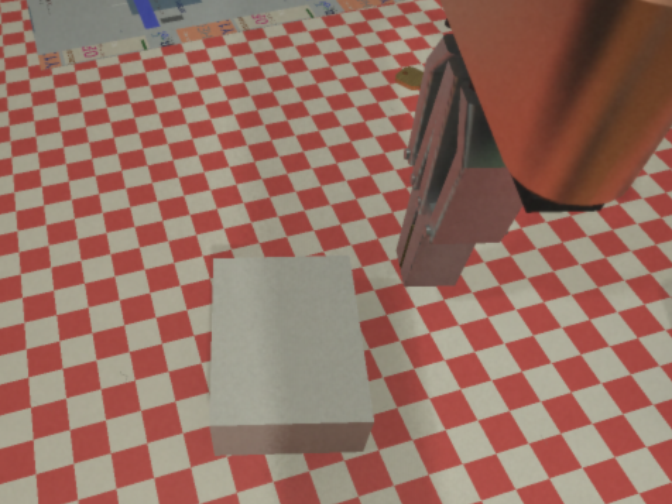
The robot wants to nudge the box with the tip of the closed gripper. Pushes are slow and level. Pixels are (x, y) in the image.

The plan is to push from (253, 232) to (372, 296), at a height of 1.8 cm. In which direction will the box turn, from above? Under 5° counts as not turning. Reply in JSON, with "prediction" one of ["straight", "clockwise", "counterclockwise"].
{"prediction": "clockwise"}
